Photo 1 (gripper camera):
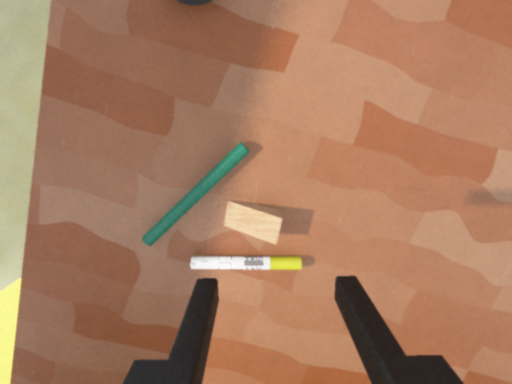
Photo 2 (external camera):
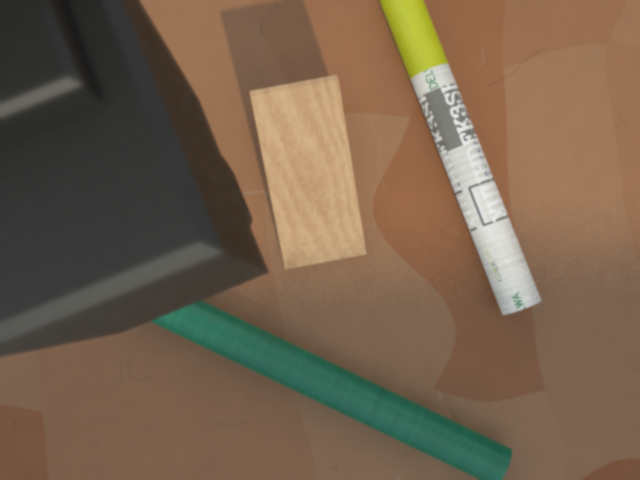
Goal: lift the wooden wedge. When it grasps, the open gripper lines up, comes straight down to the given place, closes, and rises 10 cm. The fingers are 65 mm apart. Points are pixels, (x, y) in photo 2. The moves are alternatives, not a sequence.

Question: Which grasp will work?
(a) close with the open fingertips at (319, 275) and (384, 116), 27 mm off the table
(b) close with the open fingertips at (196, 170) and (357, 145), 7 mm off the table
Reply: (b)

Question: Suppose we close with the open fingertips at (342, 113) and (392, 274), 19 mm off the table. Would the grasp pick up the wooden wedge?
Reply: No

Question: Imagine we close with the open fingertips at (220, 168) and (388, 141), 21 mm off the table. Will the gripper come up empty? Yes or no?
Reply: No

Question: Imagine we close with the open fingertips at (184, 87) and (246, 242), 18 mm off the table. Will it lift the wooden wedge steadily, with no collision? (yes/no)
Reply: no
